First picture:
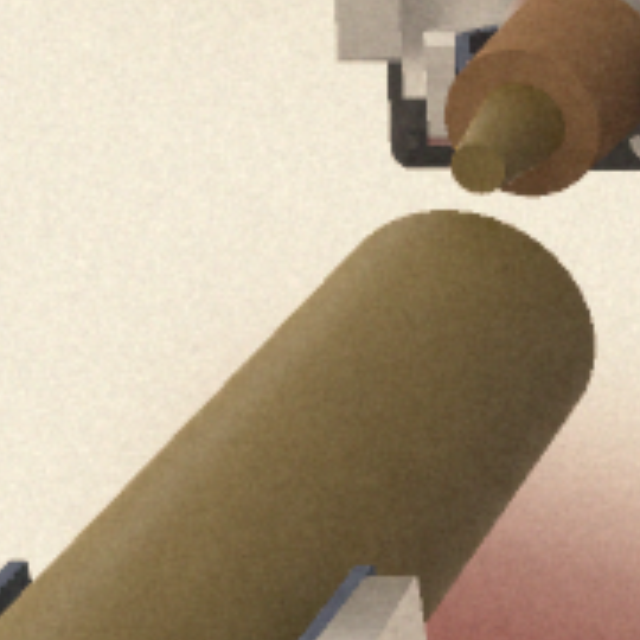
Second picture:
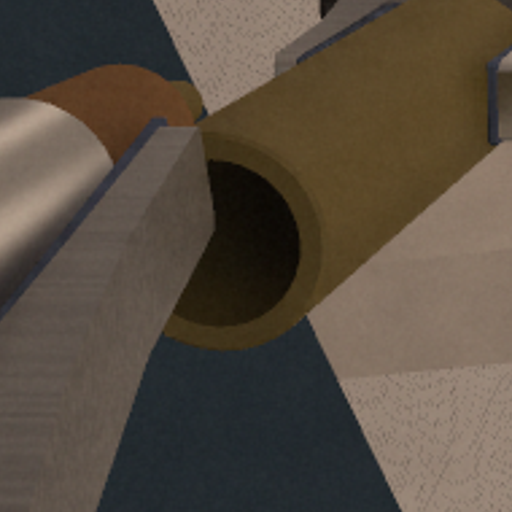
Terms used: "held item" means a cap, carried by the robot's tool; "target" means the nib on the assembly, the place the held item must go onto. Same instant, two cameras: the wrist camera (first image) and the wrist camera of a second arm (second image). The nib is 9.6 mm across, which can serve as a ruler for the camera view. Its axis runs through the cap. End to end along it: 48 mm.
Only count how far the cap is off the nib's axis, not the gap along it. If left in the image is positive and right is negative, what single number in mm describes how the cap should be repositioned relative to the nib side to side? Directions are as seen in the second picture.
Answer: +1.6 mm
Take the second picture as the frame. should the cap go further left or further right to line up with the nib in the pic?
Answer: further left
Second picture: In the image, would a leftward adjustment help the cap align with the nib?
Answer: Yes
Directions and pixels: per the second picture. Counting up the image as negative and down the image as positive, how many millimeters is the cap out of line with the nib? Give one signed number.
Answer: +9.2 mm
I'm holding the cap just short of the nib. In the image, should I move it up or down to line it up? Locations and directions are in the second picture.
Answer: up
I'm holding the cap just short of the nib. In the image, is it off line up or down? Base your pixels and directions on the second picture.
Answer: down
